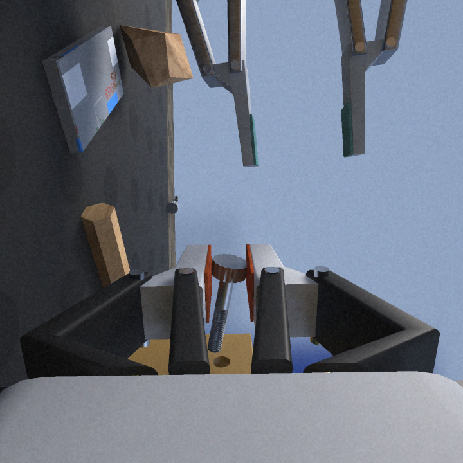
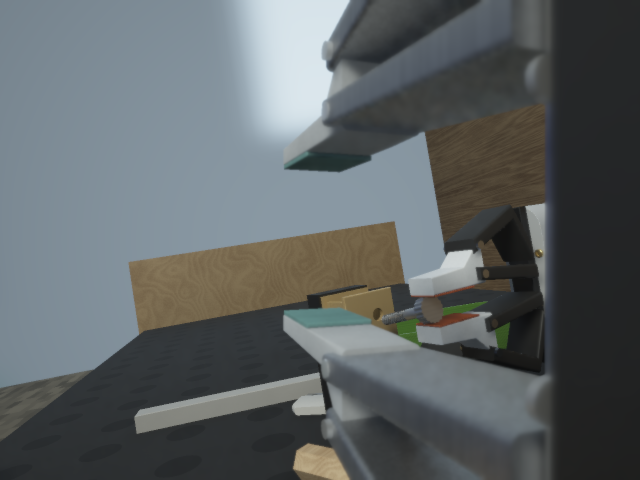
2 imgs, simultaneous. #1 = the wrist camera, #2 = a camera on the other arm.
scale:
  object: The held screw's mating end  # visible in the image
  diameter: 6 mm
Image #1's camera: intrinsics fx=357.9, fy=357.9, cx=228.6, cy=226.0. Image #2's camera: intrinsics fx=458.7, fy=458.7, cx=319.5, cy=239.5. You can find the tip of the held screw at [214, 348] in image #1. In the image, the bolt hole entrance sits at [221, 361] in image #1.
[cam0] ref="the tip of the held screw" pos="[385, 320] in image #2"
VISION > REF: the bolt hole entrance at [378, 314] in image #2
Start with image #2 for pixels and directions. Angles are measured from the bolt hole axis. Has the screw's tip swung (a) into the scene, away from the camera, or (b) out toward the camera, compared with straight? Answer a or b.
a
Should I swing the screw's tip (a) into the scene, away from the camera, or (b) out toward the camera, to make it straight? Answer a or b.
b
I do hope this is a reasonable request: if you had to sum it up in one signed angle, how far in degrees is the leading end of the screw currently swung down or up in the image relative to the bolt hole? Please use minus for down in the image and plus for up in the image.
-10.5°
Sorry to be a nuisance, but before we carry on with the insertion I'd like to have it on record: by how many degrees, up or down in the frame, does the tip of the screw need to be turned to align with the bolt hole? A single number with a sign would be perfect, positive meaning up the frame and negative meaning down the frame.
+10.5°
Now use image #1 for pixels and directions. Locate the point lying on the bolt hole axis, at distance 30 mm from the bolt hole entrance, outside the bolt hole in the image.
[220, 299]
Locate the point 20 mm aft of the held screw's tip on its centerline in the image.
[221, 308]
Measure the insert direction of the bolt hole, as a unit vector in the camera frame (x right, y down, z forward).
[0.01, 0.96, 0.29]
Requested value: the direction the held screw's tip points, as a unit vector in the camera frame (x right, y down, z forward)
[-0.17, 0.94, 0.30]
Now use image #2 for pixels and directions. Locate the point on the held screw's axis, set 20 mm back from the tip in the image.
[406, 314]
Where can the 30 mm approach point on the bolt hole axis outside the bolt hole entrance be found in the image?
[410, 316]
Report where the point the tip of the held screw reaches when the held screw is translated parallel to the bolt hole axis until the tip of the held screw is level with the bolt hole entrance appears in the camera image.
[378, 319]
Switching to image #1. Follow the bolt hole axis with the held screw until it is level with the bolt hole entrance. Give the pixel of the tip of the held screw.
[214, 361]
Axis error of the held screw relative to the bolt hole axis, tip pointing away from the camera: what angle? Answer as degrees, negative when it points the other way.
1.6
